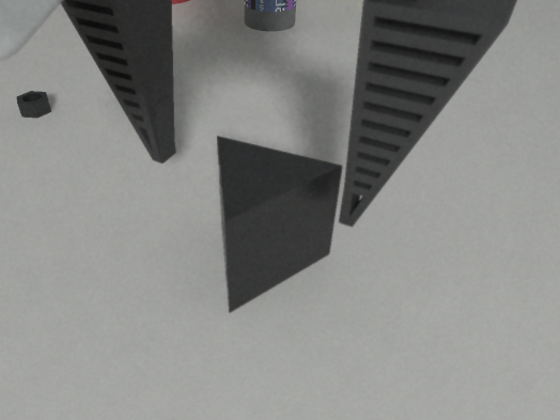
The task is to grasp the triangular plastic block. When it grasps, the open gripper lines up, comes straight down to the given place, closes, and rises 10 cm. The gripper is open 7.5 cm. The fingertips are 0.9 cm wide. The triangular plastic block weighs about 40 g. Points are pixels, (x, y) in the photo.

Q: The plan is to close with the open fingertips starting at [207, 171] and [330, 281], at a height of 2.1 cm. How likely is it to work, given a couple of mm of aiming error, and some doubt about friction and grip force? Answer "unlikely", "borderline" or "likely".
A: likely
